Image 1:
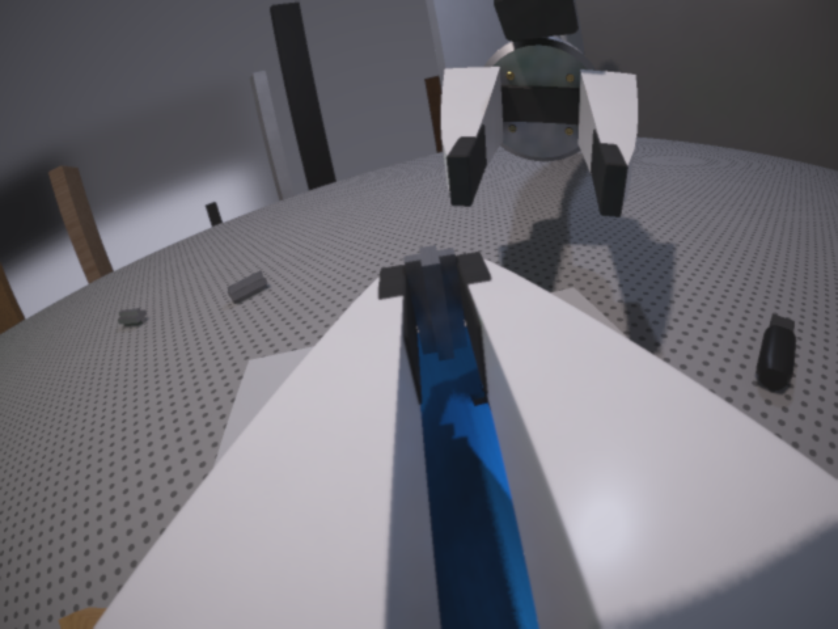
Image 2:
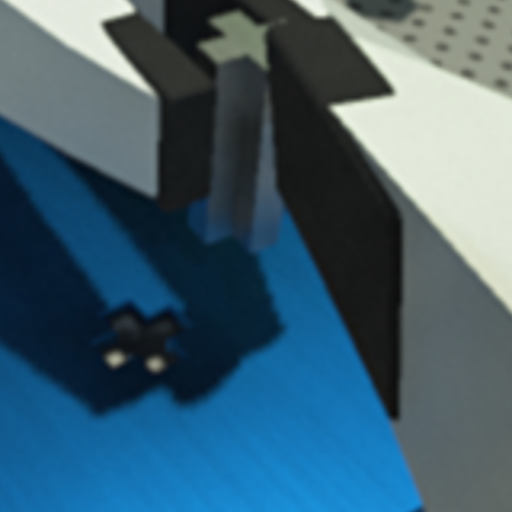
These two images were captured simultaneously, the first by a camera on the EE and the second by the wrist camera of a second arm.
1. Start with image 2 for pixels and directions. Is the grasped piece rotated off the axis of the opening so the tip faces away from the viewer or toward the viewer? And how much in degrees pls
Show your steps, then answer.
If it were straight, the grasped piece would be seen about 49° from end-on
It's seen about 49° from end-on
Its rear end leans 49 - 49 = 0°
=> 0°

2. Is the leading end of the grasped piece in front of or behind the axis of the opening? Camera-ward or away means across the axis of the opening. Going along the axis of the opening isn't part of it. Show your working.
Image 2: tip at (237, 219), opening at (142, 334)
Image 1: tip at (444, 346), opening at (493, 394)
Let g be the gap along the axis, d the offset away from image 2's camera, and s the offset to the right in image 2
s ≈ 13.0 mm
In image 2 it looks 16.8 mm out along the axis: 0.69 g + 0.73 d - 0.04 s = 16.8
In image 1 it looks 15.9 mm out along the axis: 0.74 g - 0.61 d + 0.29 s = 15.9
Solving: g = 20.2 mm, d = 4.6 mm
=> Behind

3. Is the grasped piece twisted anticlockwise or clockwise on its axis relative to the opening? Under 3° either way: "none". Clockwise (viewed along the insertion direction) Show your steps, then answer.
Across its tip, its midline runs from (197, 234) to (277, 205)
Matched to the opening, that would run from (199, 237) to (274, 202)
So it's rolled about 6° clockwise
=> Clockwise

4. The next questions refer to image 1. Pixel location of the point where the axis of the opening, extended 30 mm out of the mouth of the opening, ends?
(487, 317)

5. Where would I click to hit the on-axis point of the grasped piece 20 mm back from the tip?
(434, 288)

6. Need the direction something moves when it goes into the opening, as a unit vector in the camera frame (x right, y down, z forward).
[0.16, 0.87, 0.47]

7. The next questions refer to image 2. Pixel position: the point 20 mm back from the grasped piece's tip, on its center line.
(247, 105)

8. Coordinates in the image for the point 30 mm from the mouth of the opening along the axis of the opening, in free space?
(146, 182)

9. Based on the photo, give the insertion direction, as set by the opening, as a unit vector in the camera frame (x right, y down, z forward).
[0.05, 0.77, 0.64]

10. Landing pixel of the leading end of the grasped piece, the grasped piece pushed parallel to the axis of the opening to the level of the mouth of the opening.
(227, 318)

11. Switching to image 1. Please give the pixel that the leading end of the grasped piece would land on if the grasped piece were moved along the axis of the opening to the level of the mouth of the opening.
(452, 395)
